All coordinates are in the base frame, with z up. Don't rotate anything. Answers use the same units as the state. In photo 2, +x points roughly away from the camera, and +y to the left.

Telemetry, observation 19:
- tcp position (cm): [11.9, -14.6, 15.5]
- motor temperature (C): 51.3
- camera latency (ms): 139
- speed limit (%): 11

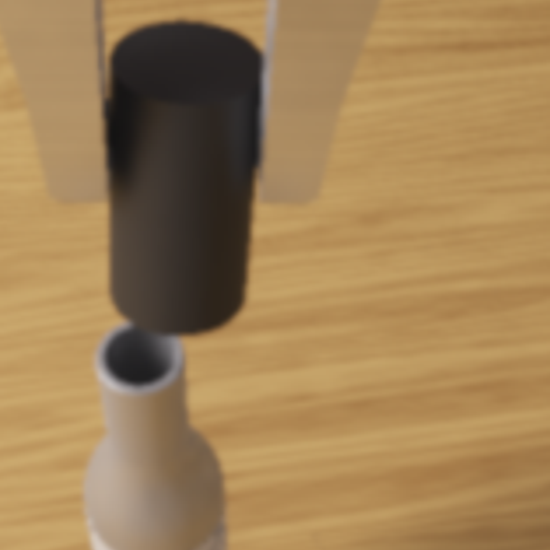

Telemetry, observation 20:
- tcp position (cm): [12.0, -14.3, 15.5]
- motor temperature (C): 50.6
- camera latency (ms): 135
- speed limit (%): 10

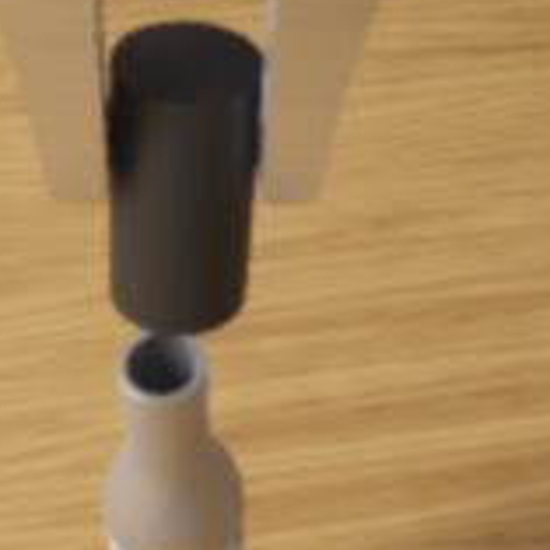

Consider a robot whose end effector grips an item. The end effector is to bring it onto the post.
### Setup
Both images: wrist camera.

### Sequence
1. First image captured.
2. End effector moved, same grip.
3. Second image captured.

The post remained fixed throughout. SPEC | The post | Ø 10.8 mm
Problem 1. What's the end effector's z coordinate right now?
15.5
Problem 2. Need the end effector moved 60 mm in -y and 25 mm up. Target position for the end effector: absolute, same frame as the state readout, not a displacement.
[12.0, -20.3, 18.0]
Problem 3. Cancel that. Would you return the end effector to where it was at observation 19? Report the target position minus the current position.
[-0.1, -0.3, 0.0]
